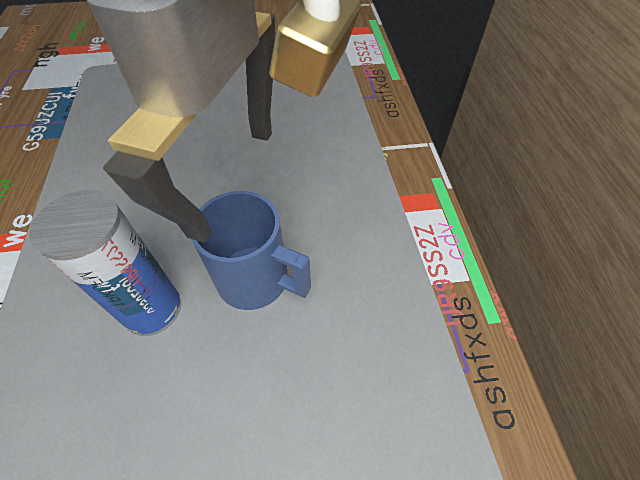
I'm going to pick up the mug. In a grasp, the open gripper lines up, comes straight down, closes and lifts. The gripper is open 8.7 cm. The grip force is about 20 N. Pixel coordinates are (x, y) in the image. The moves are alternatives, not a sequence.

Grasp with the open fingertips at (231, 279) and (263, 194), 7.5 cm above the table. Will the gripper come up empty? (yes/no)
no

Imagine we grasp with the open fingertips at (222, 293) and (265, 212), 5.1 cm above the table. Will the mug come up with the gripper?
Yes.

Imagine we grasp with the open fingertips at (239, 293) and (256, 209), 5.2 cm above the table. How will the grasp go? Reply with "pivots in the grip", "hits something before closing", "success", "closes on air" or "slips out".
success
